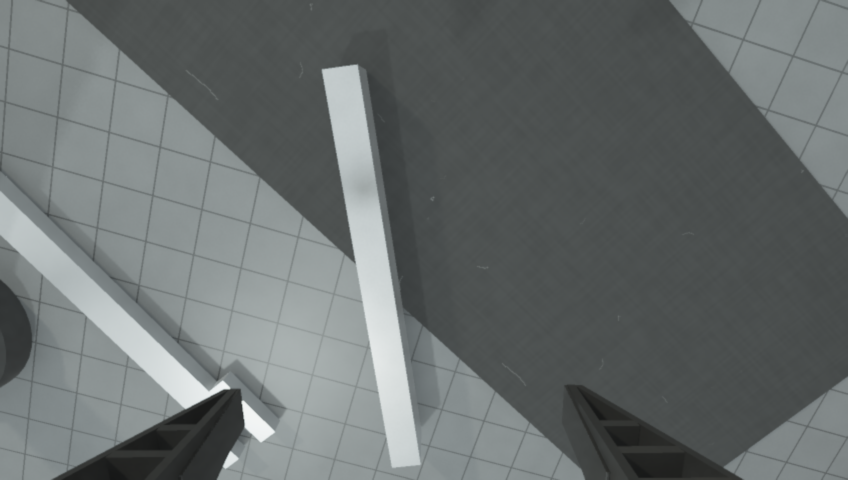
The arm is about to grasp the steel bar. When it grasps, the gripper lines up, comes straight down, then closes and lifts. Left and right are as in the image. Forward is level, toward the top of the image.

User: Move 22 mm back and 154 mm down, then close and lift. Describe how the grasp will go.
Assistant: It's held firmly, and lifts cleanly.
